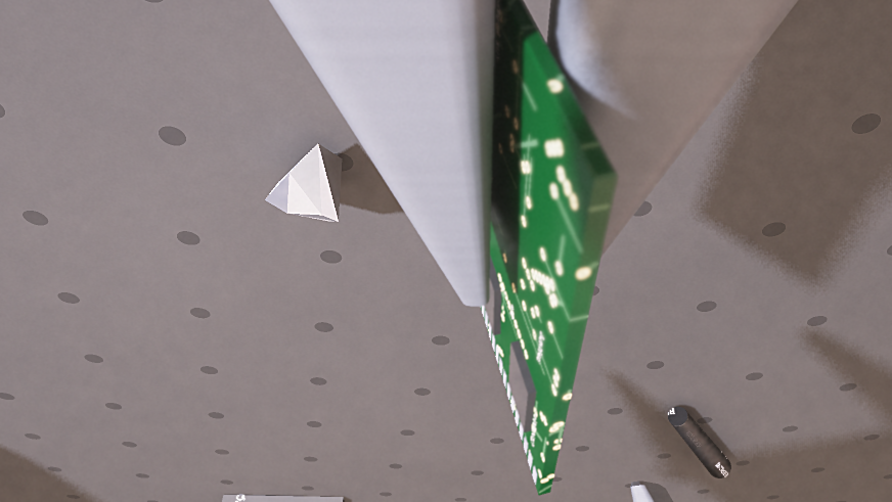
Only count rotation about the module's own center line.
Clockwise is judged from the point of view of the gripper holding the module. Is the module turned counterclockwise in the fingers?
Yes
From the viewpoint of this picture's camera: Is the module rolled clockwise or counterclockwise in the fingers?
Counterclockwise
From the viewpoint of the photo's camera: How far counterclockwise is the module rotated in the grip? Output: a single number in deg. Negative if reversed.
14
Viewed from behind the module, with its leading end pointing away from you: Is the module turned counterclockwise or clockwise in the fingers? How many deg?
Counterclockwise, 14 degrees
